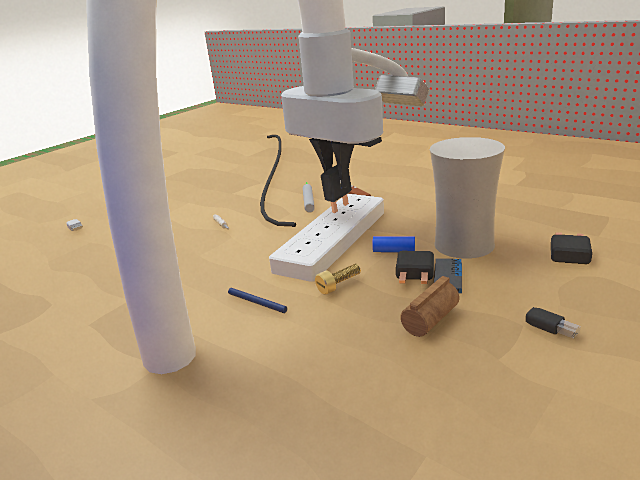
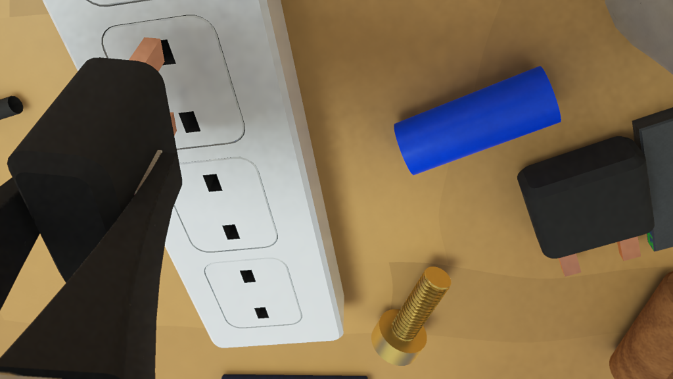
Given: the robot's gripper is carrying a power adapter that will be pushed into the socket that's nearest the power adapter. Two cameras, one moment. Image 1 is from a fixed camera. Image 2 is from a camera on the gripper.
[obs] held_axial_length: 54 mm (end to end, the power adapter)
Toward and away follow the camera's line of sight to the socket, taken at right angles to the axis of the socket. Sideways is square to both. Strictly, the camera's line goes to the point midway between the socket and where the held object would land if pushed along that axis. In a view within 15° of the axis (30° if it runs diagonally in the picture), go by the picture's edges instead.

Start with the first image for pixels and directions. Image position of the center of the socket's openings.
(339, 216)
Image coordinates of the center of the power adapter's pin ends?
(340, 208)
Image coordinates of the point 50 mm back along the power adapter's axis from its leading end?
(334, 172)
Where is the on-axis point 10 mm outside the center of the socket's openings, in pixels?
(338, 208)
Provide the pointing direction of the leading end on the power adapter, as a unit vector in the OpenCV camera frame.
[0.17, 0.86, 0.48]
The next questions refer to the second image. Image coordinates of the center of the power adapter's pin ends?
(162, 86)
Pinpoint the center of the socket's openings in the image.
(177, 89)
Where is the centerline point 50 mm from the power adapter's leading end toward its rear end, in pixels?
(85, 224)
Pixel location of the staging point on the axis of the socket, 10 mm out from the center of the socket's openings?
(167, 106)
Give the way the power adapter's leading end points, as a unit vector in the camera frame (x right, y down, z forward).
[0.06, -0.69, 0.72]
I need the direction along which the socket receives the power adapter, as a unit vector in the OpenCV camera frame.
[0.03, -0.62, 0.78]
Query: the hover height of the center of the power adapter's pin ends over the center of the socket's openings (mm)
8 mm
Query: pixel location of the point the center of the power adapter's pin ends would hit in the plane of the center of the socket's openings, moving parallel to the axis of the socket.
(170, 72)
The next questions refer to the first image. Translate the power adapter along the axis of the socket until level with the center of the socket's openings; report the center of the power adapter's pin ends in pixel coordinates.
(341, 214)
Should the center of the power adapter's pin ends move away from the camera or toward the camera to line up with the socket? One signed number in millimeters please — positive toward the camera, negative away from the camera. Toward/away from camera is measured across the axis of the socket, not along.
4
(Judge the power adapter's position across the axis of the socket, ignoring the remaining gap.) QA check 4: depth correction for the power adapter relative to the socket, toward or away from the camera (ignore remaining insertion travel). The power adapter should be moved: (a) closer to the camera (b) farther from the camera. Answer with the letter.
a
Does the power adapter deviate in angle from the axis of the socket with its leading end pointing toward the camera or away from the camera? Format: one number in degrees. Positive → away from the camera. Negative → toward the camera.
3.0
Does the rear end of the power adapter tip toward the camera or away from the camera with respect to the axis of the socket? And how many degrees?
toward, 3.0°
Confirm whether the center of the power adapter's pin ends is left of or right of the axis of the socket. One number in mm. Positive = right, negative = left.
2
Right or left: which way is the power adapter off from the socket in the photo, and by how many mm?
Right, 2 mm
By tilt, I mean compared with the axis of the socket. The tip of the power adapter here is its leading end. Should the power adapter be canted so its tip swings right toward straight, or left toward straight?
Left
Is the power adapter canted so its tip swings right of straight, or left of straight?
Right
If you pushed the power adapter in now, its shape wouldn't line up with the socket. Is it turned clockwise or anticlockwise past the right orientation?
It's turned clockwise past it.
